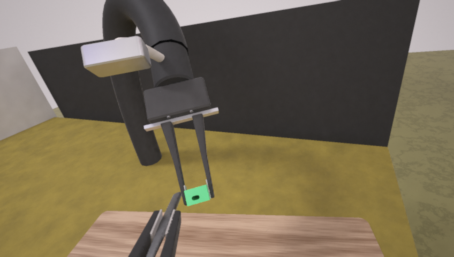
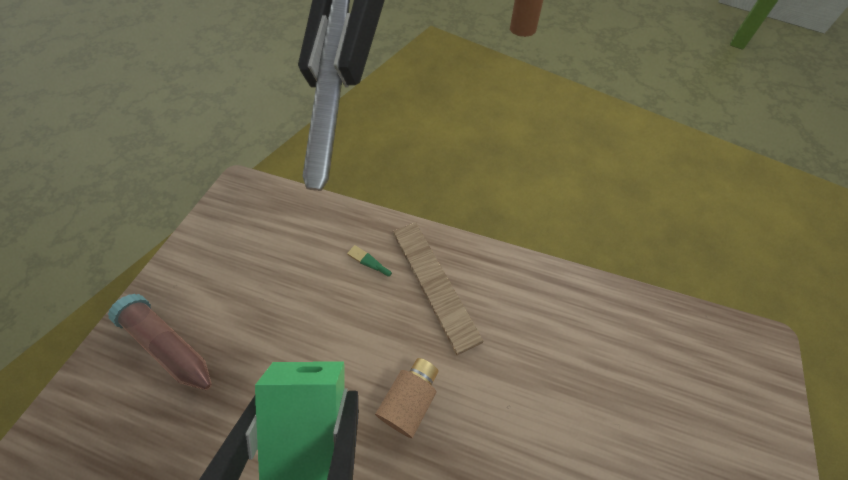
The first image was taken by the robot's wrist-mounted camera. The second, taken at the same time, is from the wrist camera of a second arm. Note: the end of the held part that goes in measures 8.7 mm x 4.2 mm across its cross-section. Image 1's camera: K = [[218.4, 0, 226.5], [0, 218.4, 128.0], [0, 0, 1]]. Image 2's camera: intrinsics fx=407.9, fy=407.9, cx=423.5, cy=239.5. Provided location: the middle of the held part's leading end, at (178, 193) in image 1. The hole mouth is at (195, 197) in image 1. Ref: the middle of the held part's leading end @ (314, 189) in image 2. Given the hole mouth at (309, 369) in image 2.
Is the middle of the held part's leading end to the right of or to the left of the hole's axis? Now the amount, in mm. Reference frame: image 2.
Right, 3 mm

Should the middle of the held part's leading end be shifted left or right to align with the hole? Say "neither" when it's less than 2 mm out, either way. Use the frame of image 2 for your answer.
Left

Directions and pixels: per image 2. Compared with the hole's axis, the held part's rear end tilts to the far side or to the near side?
Far side

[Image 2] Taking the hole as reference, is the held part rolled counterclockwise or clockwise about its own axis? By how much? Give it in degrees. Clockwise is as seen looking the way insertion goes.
Counterclockwise, 5 degrees

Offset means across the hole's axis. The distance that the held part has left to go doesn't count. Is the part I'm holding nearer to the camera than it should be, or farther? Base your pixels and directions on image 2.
It's nearer than it should be.

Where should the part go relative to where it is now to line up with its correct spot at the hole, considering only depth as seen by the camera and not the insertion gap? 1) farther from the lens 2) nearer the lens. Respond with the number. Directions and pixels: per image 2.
1

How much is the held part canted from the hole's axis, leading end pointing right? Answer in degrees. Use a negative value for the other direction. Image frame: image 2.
-9

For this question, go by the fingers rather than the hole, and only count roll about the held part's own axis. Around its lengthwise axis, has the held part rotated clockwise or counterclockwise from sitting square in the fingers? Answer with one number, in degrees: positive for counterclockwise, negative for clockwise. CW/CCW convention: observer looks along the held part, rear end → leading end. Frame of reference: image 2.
20

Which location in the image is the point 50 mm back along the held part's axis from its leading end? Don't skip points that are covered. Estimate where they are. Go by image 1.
(165, 222)

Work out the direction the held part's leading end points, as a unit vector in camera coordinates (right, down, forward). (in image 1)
[-0.04, -0.13, 0.99]

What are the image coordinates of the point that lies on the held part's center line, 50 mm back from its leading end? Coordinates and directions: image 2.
(332, 59)

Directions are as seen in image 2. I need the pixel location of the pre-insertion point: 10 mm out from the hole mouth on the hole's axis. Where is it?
(308, 344)

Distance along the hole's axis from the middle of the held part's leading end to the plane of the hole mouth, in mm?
69 mm

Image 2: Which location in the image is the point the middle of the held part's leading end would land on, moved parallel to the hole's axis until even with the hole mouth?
(318, 383)

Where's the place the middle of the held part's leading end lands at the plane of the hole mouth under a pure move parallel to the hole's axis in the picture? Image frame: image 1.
(188, 189)

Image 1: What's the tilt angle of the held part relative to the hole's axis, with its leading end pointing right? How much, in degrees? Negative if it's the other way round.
-1
